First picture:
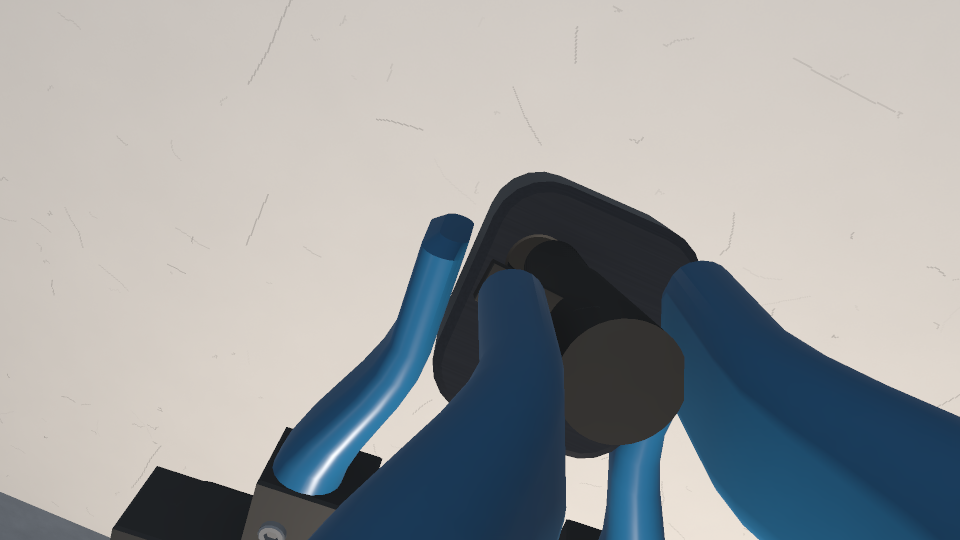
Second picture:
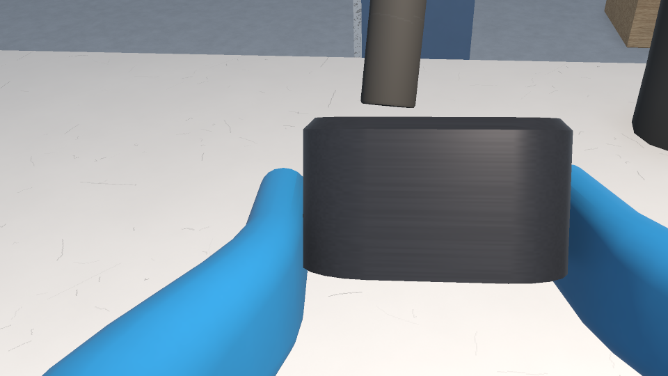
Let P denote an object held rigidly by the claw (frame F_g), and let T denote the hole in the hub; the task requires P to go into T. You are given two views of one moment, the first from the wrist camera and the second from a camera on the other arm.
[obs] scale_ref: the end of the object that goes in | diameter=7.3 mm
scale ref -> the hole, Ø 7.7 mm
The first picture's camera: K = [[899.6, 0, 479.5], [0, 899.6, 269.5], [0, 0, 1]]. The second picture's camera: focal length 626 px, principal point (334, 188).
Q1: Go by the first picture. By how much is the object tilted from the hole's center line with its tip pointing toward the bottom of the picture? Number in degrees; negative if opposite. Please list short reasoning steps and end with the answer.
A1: Tip at (552, 268)
30 mm back along its center line: (600, 348)
If it were straight, that would be at (578, 329)
The difference has a component of 18.9 px toward the bottom of the picture
At about 10.59 px/mm, that's 18.9 / 10.59 = 1.8 mm
Its back end leans asin(1.8 / 30) = 3° that way, so its tip points toward the top of the picture
So: -3
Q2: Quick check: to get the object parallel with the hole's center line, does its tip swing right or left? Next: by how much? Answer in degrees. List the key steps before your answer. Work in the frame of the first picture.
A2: Tip at (552, 268)
30 mm back along its center line: (600, 348)
If it were straight, that would be at (578, 329)
The difference has a component of 23.0 px right
At about 10.94 px/mm, that's 23.0 / 10.94 = 2.1 mm
Its back end leans asin(2.1 / 30) = 4° that way, so its tip points left
So: 4 degrees right
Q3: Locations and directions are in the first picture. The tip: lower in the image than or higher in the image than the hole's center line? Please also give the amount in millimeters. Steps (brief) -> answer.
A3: Tip at (552, 268), hole at (538, 267)
Gap along the axis ≈ 2.1 mm
Pushed straight in, it lands at (551, 265)
Its miss has a component of 2.3 px toward the top of the picture
Scale that way ≈ 7.78 px/mm
Offset = 2.3 / 7.78 = 0.3 mm
So: 0.3 mm higher
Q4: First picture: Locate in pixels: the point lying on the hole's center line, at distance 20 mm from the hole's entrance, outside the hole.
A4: (550, 302)
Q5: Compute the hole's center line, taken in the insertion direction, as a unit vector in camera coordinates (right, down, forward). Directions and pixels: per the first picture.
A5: [0.00, -0.19, 0.98]
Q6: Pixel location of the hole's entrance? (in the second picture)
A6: (376, 121)
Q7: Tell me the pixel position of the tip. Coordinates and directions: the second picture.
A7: (387, 105)
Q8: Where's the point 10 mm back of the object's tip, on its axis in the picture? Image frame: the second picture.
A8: (395, 29)
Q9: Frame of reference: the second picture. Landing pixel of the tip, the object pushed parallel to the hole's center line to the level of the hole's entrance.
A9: (387, 121)
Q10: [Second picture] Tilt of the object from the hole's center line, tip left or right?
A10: left
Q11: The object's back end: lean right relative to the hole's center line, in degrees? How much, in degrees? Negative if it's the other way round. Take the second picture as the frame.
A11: 5
